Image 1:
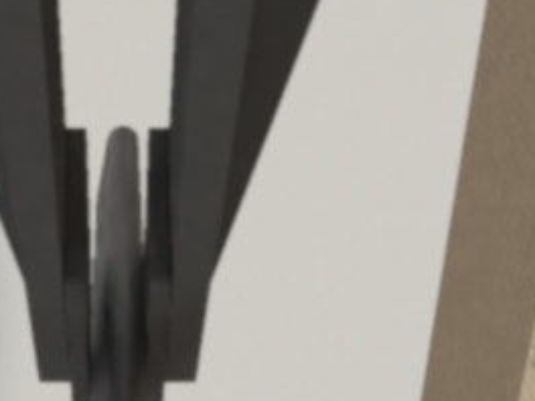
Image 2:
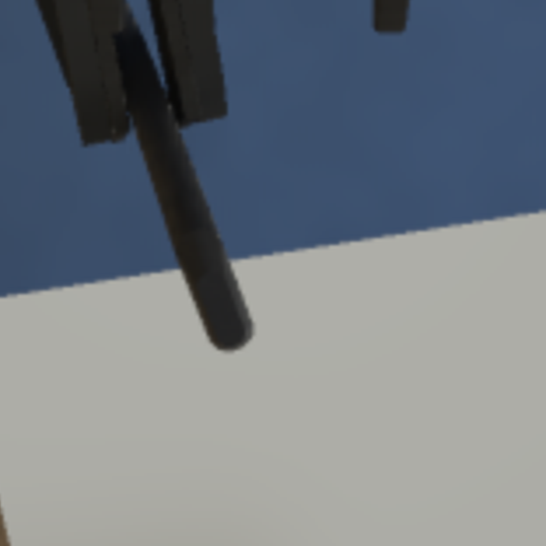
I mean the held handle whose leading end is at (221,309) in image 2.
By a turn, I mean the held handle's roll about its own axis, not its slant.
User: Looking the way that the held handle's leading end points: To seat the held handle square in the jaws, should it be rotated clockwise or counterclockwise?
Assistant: Counterclockwise
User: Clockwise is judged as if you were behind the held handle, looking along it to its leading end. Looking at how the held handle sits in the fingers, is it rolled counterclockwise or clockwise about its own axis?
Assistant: Clockwise
